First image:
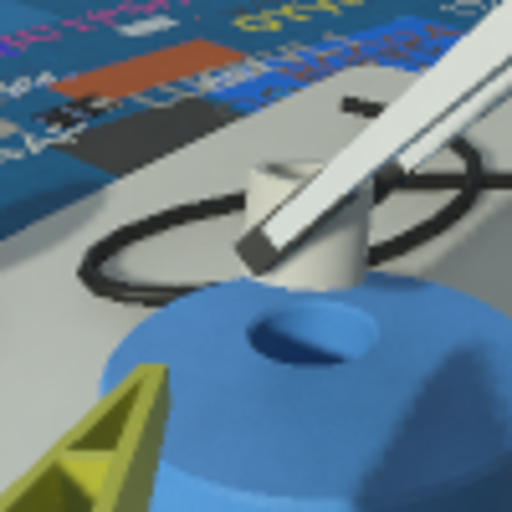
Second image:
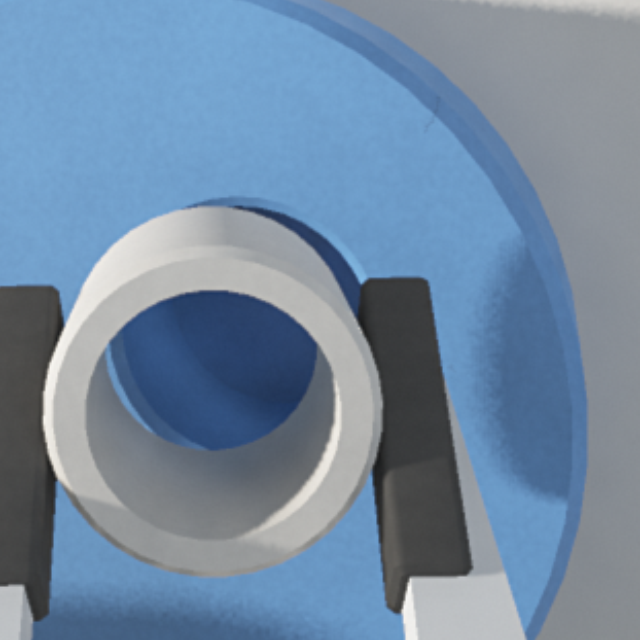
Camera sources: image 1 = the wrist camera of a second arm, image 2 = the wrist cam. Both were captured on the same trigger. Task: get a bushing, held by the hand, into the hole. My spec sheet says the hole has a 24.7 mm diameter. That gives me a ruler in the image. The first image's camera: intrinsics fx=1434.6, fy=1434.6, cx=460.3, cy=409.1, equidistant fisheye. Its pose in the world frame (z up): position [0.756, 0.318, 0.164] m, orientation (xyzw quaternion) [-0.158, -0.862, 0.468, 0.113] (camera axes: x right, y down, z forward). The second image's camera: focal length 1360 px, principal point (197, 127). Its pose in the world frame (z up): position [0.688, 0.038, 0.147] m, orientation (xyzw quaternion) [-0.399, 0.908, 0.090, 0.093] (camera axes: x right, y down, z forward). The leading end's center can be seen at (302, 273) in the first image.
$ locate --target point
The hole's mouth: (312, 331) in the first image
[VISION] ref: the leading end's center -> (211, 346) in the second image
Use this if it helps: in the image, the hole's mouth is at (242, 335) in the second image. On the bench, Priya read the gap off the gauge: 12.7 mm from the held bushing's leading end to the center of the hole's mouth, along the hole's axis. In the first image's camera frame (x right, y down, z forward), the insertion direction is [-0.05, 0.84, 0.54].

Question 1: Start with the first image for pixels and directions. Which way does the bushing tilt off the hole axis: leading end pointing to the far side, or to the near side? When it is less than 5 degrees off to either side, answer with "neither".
Near side
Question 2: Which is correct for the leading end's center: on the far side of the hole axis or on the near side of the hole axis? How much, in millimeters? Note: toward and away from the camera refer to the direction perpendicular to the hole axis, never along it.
Far side, 0.9 mm
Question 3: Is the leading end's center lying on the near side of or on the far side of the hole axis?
Far side
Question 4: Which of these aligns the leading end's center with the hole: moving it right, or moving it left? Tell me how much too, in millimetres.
Right, 1.9 mm
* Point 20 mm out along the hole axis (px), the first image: (312, 241)
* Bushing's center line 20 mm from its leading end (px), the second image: (212, 415)
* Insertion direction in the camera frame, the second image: [0.24, -0.09, 0.97]
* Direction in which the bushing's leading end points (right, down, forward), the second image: [0.00, -0.08, 1.00]
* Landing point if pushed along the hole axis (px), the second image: (242, 314)
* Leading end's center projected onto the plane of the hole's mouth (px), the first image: (303, 329)
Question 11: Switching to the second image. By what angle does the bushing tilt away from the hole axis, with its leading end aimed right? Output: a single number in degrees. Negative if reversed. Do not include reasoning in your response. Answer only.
-14
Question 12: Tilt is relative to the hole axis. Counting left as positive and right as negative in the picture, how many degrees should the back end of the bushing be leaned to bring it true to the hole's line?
14°
